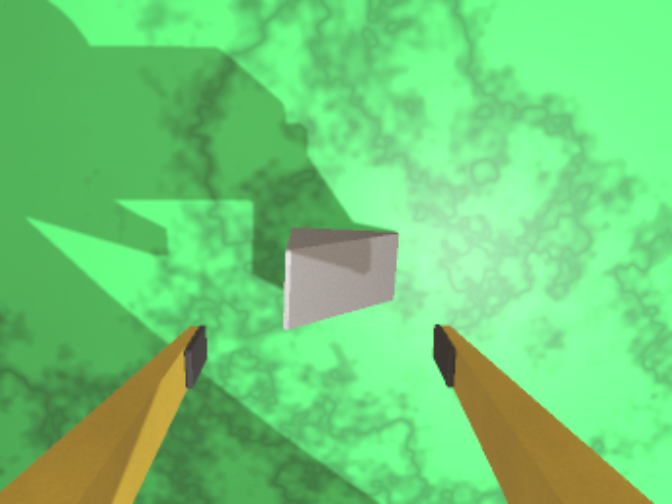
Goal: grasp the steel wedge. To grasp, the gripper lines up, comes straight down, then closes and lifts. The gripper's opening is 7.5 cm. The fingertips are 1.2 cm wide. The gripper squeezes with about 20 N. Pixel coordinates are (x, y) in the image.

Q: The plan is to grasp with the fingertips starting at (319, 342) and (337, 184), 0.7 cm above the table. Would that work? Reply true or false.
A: true
